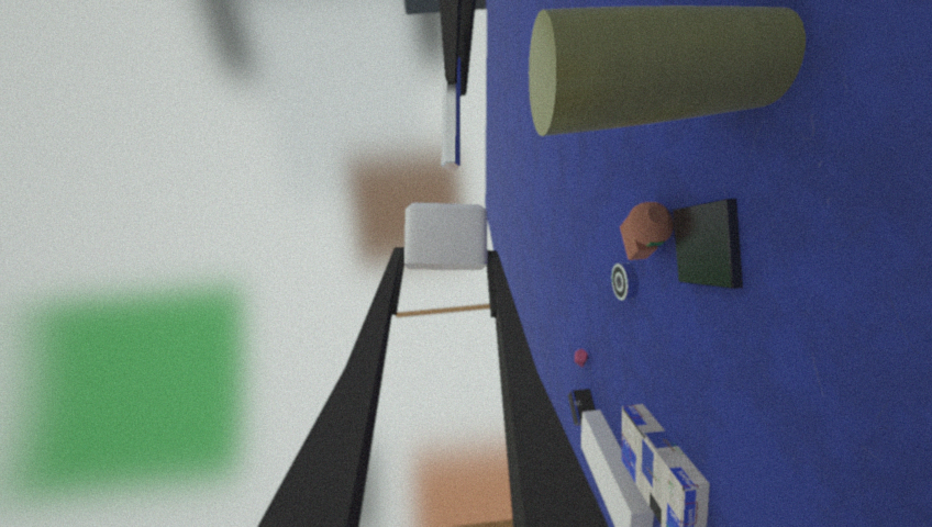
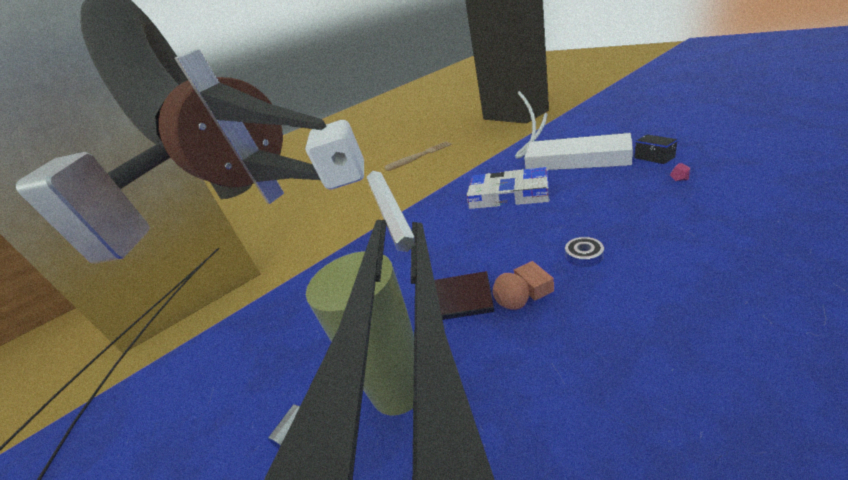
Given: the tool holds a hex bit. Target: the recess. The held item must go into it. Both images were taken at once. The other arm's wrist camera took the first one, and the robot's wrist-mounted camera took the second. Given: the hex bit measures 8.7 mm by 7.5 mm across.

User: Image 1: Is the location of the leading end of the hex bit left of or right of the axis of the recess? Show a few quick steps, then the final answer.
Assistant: Tip at [450, 166], recess at [440, 211]
Gap along the axis ≈ 25.6 mm
Pushed straight in, it lands at [450, 221]
Its miss has a component of 10.3 px right
Scale that way ≈ 2.34 px/mm
Offset = 10.3 / 2.34 = 4.4 mm
=> right
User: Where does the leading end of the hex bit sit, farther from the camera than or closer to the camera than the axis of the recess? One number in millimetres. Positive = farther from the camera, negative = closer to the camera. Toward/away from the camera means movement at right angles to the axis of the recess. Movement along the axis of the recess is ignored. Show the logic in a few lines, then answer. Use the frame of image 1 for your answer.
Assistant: Image 1: tip at [450, 166], recess at [440, 211]
Image 2: tip at [374, 178], recess at [339, 158]
Let g be the gap along the axis, d the offset away from image 1's camera, and s the offset to the right in image 1
s ≈ 4.4 mm
In image 1 it looks 20.7 mm out along the axis: 0.97 g - 0.23 d = 20.7
In image 2 it looks 18.5 mm across the axis (right is positive): 0.89 d + 0.46 s = 18.5
Solving: g = 25.7 mm, d = 18.5 mm
=> 18.5
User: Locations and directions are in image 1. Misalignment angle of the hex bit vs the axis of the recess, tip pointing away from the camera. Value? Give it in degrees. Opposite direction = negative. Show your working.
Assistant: Tip at [450, 166]
30 mm back along its center line: [451, 110]
If it were straight, that would be at [451, 104]
The difference has a component of 5.6 px farther from the camera
At about 1.02 px/mm, that's 5.6 / 1.02 = 5.5 mm
Its back end leans asin(5.5 / 30) = 11° that way, so its tip points closer to the camera
=> -11
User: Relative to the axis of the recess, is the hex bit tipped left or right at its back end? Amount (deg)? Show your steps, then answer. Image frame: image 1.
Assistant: Tip at [450, 166]
30 mm back along its center line: [451, 110]
If it were straight, that would be at [451, 104]
The difference has a component of 0.1 px right
At about 2.12 px/mm, that's 0.1 / 2.12 = 0.0 mm
Its back end leans asin(0.0 / 30) = 0° that way
=> 0 degrees
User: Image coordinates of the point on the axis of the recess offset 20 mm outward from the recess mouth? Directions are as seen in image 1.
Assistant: [440, 164]
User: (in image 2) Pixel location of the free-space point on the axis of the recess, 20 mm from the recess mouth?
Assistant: [337, 175]
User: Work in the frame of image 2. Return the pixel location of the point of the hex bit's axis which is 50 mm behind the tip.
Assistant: [398, 229]
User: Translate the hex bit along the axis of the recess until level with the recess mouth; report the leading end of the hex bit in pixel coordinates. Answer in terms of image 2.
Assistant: [373, 156]
